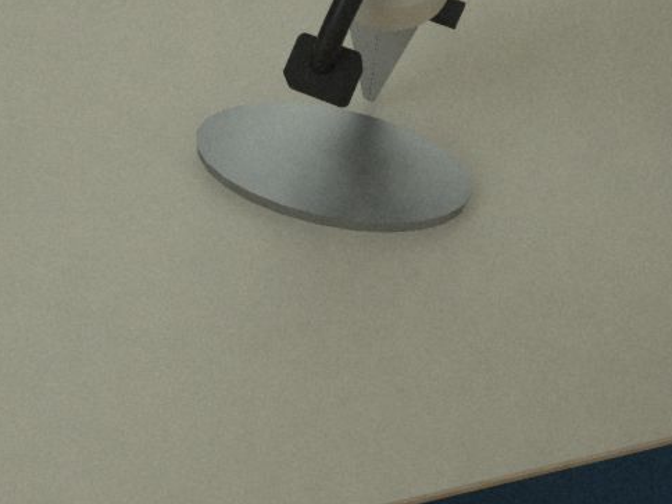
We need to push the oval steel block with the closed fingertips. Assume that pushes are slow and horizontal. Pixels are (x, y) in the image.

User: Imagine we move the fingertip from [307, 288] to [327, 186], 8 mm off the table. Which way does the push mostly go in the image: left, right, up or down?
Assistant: up

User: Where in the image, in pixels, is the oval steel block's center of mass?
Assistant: [331, 165]

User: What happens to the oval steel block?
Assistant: It slides along with almost no turn.
